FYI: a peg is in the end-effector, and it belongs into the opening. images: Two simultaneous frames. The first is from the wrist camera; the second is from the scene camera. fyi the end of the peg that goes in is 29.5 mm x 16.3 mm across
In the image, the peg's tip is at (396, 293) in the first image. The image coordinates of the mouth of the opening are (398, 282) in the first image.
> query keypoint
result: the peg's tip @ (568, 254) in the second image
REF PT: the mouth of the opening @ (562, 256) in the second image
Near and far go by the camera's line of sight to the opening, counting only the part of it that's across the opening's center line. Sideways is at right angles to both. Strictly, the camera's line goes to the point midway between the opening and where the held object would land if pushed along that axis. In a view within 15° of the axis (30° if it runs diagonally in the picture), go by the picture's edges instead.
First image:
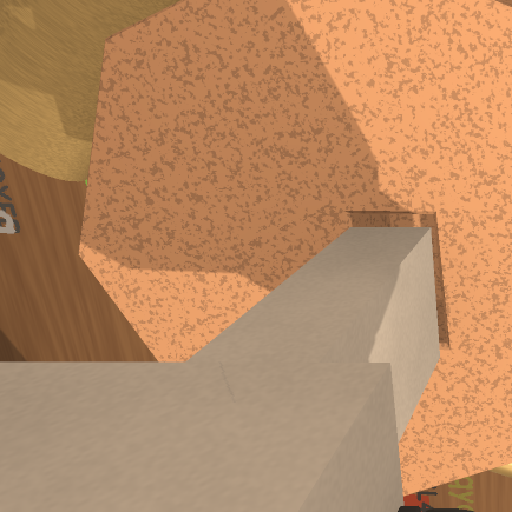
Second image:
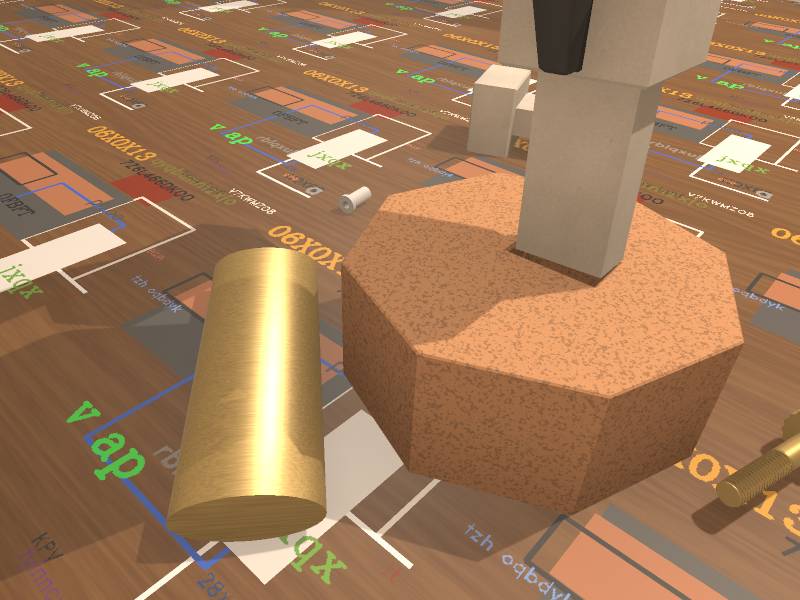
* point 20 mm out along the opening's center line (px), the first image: (356, 337)
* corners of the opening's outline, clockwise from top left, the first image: (347, 215), (431, 216), (445, 345), (367, 344)
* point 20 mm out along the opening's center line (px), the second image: (575, 200)
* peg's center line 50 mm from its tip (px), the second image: (597, 94)
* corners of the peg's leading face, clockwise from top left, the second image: (515, 248), (540, 232), (622, 259), (600, 278)
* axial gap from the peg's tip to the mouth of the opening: 2 mm
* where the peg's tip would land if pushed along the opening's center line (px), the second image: (567, 258)
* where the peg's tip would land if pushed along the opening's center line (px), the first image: (399, 290)

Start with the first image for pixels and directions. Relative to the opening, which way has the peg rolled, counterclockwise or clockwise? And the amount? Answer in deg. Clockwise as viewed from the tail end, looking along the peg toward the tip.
clockwise, 1 degree

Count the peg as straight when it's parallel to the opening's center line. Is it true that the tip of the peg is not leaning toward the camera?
Yes

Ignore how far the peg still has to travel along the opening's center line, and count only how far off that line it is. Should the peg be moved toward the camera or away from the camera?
toward the camera

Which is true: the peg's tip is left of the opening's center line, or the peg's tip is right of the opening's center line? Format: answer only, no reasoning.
right

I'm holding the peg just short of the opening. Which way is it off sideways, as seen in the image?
Right.

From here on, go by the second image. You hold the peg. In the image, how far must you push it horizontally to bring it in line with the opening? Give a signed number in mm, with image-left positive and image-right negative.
+2 mm
